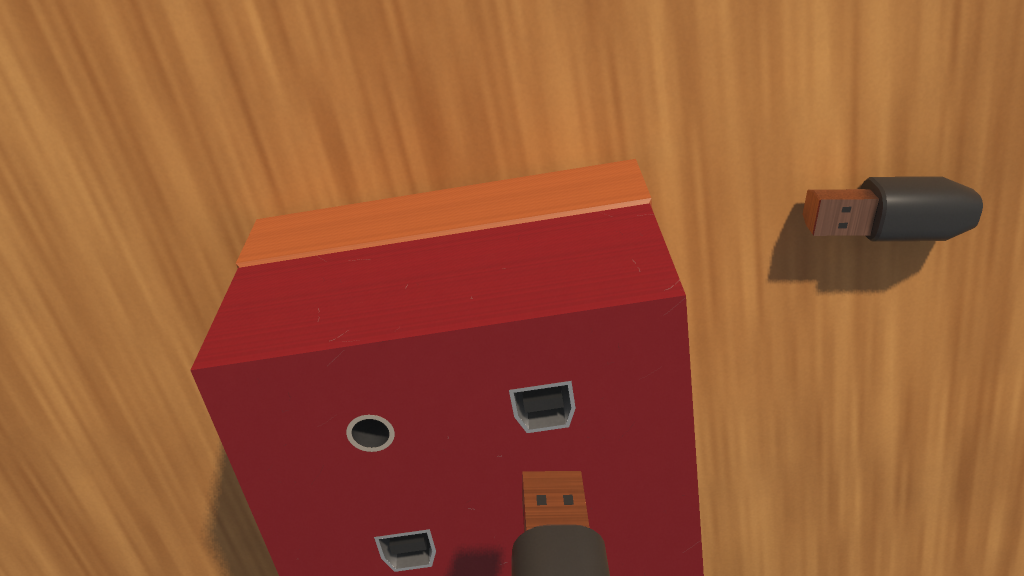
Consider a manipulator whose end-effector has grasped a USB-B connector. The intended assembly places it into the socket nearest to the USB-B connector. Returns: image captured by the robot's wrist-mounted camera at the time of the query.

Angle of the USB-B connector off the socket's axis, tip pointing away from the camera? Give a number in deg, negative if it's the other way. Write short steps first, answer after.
If it were straight, the USB-B connector would be seen about 44° from end-on
It's seen about 44° from end-on
Its tail end leans 44 - 44 = 0°
Answer: 0
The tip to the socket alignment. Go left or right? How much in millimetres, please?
0.3 mm right
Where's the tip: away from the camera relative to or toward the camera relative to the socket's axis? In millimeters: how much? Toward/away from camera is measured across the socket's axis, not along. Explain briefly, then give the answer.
Tip at [550, 489], socket at [544, 408]
Gap along the axis ≈ 21.9 mm
Pushed straight in, it lands at [540, 392]
Its miss has a component of 16.0 px toward the camera
Scale that way ≈ 4.9 px/mm
Offset = 16.0 / 4.9 = 3.3 mm
Answer: 3.3 mm toward
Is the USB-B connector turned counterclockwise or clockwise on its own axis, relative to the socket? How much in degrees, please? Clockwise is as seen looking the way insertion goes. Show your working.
Across its tip, its midline runs from [521, 490] to [579, 489]
Matched to the socket, that would run from [522, 493] to [579, 485]
So it's rolled about 10° clockwise
Answer: 10° clockwise
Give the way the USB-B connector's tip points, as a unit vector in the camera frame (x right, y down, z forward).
[-0.04, -0.52, 0.86]
